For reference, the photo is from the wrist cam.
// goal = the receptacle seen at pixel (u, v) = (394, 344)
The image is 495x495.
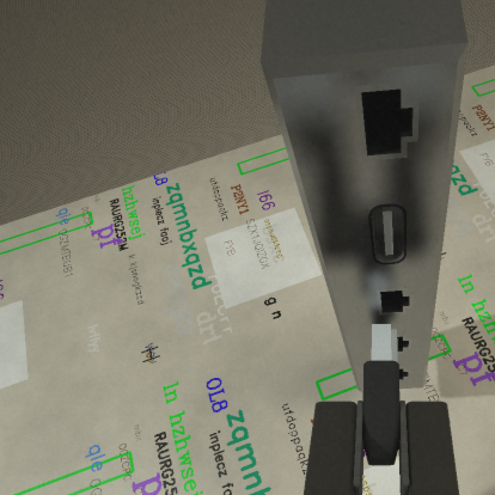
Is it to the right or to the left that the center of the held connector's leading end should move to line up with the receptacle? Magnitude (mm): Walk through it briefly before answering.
Tip at [381, 332], receptacle at [394, 344]
Gap along the axis ≈ 3.2 mm
Pushed straight in, it lands at [381, 324]
Its miss has a component of 12.1 px to the left
Scale that way ≈ 2.65 px/mm
Offset = 12.1 / 2.65 = 4.6 mm
Answer: right, 4.6 mm
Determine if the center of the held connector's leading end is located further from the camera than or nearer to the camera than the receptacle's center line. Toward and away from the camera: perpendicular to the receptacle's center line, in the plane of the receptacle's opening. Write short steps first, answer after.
Tip at [381, 332], receptacle at [394, 344]
Gap along the axis ≈ 3.2 mm
Pushed straight in, it lands at [381, 324]
Its miss has a component of 21.0 px nearer to the camera
Scale that way ≈ 1.34 px/mm
Offset = 21.0 / 1.34 = 15.7 mm
Answer: nearer
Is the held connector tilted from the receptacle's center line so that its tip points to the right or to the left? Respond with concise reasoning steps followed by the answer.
Tip at [381, 332]
30 mm back along its center line: [381, 411]
If it were straight, that would be at [385, 411]
The difference has a component of 3.9 px to the left
At about 3.02 px/mm, that's 3.9 / 3.02 = 1.3 mm
Its back end leans asin(1.3 / 30) = 2° that way, so its tip points to the right
Answer: right
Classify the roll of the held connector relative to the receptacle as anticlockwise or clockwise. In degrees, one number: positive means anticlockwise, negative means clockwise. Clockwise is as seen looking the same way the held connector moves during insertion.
-3
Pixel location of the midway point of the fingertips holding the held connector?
[381, 414]
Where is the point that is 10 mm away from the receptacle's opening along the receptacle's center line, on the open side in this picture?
[395, 367]
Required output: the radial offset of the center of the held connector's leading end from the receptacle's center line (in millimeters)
16.3 mm
